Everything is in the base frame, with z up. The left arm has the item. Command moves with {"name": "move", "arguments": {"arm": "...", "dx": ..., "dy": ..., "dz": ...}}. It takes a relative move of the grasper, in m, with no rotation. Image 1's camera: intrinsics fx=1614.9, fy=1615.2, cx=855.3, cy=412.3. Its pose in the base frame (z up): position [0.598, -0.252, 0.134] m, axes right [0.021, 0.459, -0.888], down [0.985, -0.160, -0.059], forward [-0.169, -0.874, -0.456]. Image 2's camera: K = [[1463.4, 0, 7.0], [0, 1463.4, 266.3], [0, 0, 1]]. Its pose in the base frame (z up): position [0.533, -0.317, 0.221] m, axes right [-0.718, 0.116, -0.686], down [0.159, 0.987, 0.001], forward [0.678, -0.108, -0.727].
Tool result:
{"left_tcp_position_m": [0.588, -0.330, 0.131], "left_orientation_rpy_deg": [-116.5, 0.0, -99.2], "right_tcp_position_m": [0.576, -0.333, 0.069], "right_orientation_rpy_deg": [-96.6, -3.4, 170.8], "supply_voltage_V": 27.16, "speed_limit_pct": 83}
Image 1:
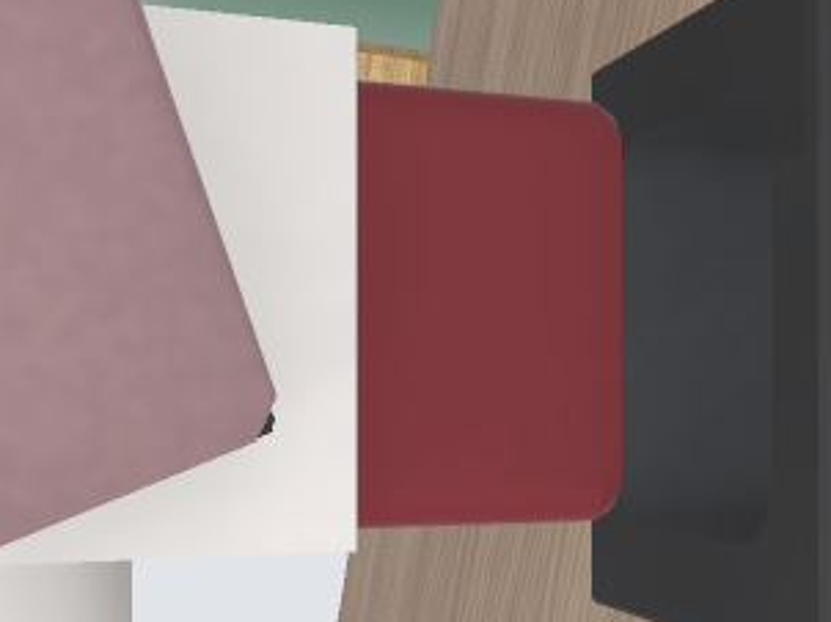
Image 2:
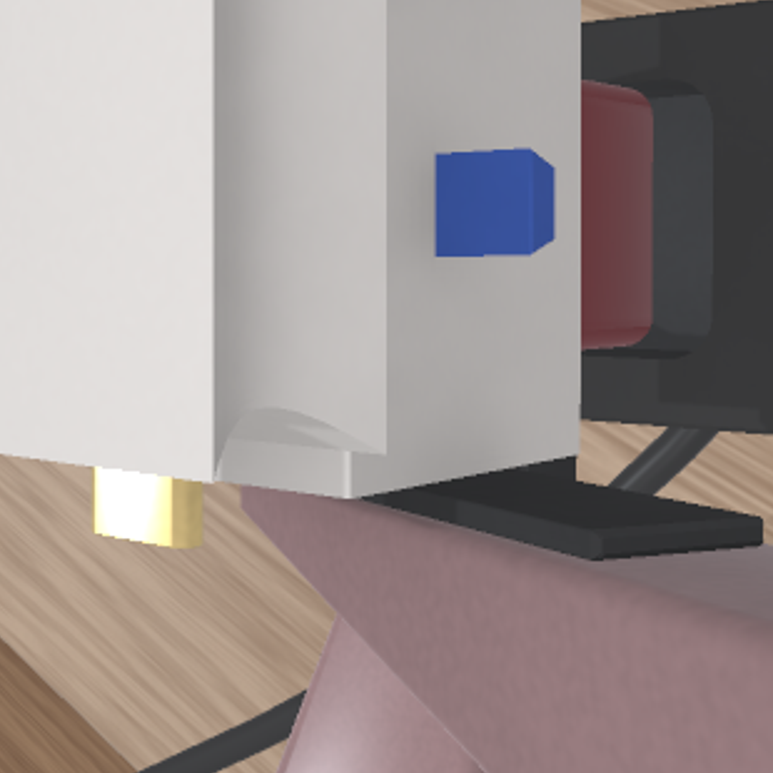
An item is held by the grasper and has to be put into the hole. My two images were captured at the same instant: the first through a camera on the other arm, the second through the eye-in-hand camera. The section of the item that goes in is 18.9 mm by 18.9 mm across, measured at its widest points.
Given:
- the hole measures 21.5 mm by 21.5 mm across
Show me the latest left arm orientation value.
[-116.5, 0.0, -99.2]

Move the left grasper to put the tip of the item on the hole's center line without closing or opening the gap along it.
{"name": "move", "arguments": {"arm": "left", "dx": 0.000, "dy": 0.000, "dz": 0.000}}

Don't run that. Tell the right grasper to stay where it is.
{"name": "move", "arguments": {"arm": "right", "dx": 0.000, "dy": 0.000, "dz": 0.000}}
